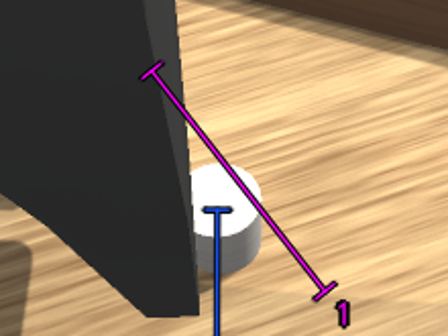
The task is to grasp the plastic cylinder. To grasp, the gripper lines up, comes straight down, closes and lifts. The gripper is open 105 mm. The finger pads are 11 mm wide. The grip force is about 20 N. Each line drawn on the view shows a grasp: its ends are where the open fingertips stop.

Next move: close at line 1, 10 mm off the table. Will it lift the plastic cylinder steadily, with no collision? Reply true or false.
false
